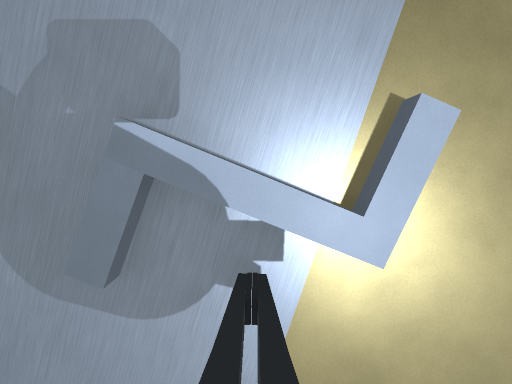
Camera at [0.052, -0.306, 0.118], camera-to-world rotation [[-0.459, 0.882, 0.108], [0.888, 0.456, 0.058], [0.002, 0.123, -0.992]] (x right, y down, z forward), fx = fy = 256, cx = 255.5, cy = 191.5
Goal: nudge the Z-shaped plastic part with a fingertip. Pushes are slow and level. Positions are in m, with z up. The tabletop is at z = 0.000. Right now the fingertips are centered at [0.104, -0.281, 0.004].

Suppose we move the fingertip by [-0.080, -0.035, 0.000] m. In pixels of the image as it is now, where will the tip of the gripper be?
[265, 90]

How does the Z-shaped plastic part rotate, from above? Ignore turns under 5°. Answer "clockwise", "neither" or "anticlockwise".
anticlockwise

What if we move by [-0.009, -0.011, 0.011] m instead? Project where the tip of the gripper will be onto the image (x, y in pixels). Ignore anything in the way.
[236, 267]

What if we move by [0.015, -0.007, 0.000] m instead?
[223, 304]
